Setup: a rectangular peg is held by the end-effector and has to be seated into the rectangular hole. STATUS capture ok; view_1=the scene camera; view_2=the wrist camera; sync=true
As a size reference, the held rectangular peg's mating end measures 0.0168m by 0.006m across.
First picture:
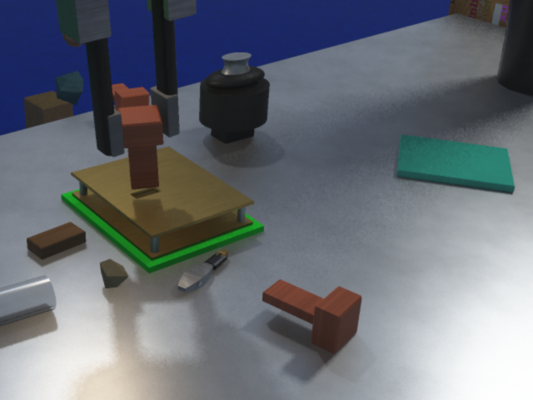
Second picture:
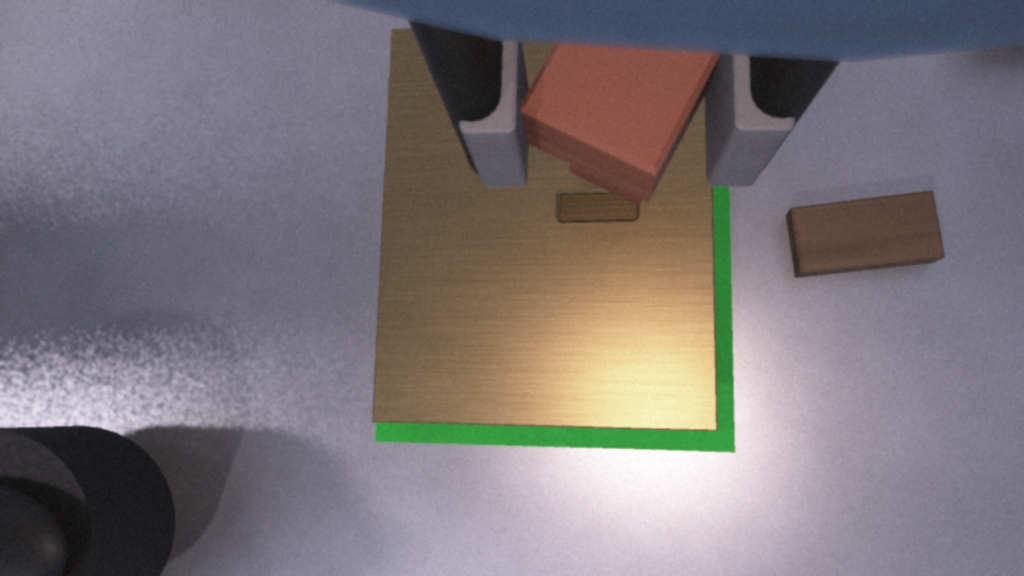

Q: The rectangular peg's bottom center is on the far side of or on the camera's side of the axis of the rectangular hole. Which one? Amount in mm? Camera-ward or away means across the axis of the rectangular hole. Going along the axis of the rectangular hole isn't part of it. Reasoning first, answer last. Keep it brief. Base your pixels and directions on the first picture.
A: The first picture: bottom at (145, 186), rectangular hole at (145, 192)
The second picture: bottom at (610, 177), rectangular hole at (597, 205)
Let g be the gap along the axis, d the offset away from the first picture's camera, and s the offset to the right in the first picture
s ≈ -0.5 mm
In the first picture it looks 3.9 mm out along the axis: 0.88 g + 0.47 d = 3.9
In the second picture it looks 5.0 mm out along the axis: 0.27 g - 0.65 d + 0.71 s = 5.0
Solving: g = 7.2 mm, d = -5.2 mm
Answer: Camera's side, 5.2 mm

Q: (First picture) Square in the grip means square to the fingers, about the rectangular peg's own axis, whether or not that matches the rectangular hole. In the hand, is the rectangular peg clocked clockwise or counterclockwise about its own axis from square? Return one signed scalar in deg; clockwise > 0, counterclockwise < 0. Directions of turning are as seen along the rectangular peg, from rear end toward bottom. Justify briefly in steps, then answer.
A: Across its bottom, its midline runs from (131, 187) to (158, 184)
Square in the fingers, that would run from (133, 190) to (155, 182)
So it's rolled about 27° clockwise
Answer: 27

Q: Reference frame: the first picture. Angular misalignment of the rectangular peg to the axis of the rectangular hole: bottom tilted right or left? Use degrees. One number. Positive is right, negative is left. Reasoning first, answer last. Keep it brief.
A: Bottom at (145, 186)
30 mm back along its center line: (141, 143)
If it were straight, that would be at (144, 141)
The difference has a component of 3.1 px left
At about 1.7 px/mm, that's 3.1 / 1.7 = 1.8 mm
Its rear end leans asin(1.8 / 30) = 3° that way, so its bottom points right
Answer: 3

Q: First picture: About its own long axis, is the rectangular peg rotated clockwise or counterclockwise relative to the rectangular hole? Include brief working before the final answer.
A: Across its bottom, its midline runs from (131, 187) to (158, 184)
Matched to the rectangular hole, that would run from (133, 190) to (155, 182)
So it's rolled about 27° clockwise
Answer: Clockwise

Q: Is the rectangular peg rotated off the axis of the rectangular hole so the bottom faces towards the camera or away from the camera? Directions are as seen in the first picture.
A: Away

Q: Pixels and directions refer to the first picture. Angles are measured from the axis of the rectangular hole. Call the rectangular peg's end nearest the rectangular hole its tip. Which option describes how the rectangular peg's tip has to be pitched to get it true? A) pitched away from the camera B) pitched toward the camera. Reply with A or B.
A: B

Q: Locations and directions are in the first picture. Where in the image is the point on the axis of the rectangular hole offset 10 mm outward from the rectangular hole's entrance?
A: (145, 178)

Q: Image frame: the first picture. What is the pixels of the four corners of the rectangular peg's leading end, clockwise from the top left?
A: (131, 185), (157, 182), (158, 187), (132, 189)

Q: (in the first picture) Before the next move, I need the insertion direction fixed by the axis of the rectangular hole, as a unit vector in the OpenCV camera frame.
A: [-0.07, 0.88, 0.48]

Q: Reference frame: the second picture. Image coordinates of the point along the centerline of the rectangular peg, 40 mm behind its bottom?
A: (618, 99)

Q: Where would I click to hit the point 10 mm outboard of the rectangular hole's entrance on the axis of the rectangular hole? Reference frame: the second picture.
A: (593, 192)

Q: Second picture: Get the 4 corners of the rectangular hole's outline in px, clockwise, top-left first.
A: (559, 192), (635, 190), (635, 217), (559, 219)

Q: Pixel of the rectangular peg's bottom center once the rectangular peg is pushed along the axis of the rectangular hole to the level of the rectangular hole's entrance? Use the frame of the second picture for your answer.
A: (611, 186)

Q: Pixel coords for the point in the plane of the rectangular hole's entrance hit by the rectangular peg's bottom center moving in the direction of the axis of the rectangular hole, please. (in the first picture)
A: (145, 196)
